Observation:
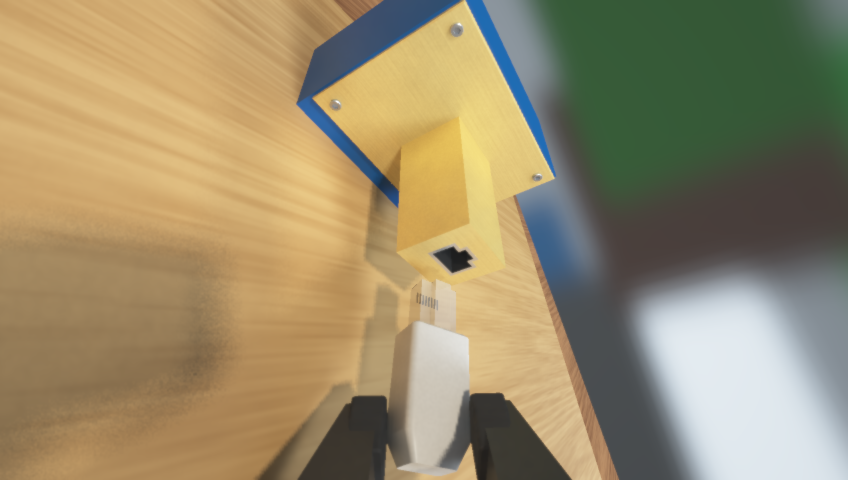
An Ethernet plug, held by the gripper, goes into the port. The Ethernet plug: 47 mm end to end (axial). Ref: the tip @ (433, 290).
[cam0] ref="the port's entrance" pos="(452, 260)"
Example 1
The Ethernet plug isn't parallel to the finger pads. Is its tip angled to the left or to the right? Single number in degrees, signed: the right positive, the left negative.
+4
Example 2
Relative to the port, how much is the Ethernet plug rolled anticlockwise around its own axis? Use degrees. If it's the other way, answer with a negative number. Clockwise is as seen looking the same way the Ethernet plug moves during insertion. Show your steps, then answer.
Across its tip, its midline runs from (416, 283) to (449, 296)
Matched to the port, that would run from (423, 280) to (443, 299)
So it's rolled about 27° anticlockwise
Final answer: +27
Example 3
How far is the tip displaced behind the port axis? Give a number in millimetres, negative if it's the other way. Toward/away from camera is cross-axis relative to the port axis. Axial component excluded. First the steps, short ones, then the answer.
Tip at (433, 290), port at (452, 260)
Gap along the axis ≈ 8.3 mm
Pushed straight in, it lands at (432, 267)
Its miss has a component of 6.2 px away from the viewer
Scale that way ≈ 1.9 px/mm
Offset = 6.2 / 1.9 = 3.3 mm
Final answer: +3.3
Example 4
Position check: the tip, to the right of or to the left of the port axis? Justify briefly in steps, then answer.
Tip at (433, 290), port at (452, 260)
Gap along the axis ≈ 8.3 mm
Pushed straight in, it lands at (432, 267)
Its miss has a component of 20.0 px to the left
Scale that way ≈ 3.27 px/mm
Offset = 20.0 / 3.27 = 6.1 mm
Final answer: left
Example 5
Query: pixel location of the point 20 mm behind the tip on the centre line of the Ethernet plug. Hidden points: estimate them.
(431, 353)
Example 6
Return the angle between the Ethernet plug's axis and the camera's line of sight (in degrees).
57
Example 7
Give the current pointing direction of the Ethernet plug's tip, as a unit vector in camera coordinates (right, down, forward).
[0.05, -0.76, 0.65]
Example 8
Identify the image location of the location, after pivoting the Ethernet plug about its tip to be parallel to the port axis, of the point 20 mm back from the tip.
(435, 354)
